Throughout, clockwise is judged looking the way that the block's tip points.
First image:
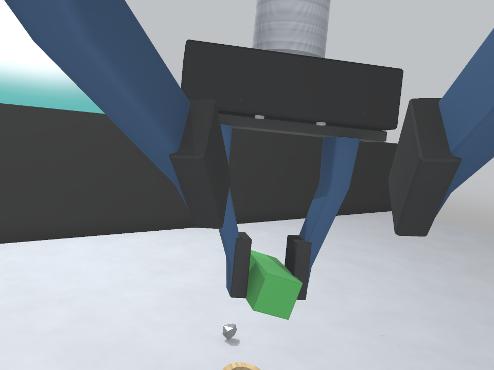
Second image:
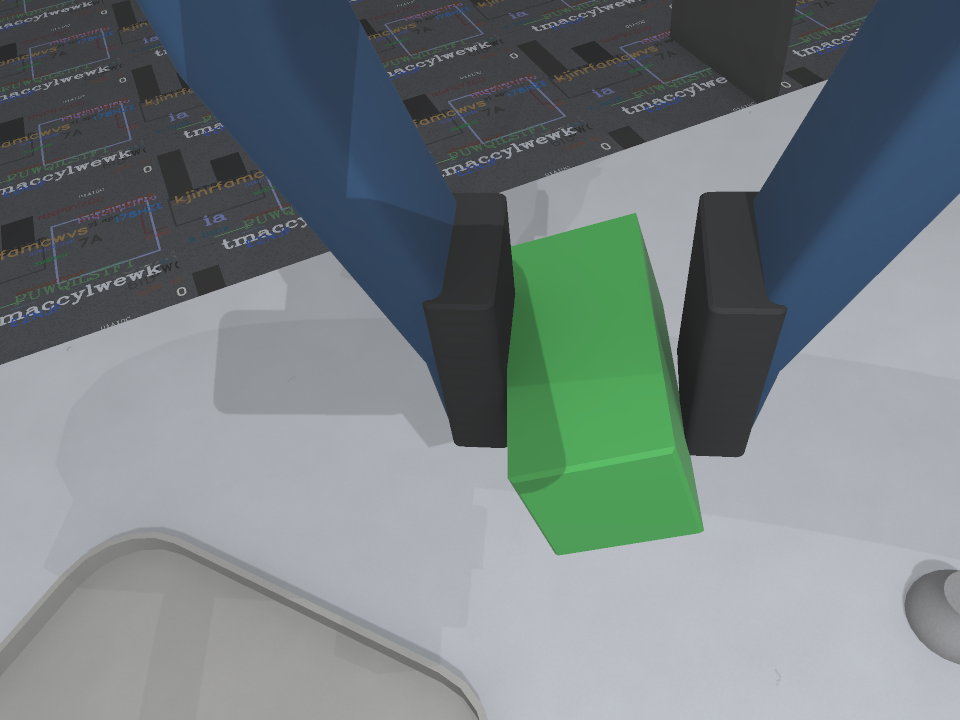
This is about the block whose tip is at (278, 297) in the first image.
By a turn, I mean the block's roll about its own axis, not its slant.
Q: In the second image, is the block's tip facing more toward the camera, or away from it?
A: away
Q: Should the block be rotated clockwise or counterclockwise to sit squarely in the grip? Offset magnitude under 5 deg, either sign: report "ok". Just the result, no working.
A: clockwise
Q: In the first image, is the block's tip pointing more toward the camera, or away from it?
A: toward
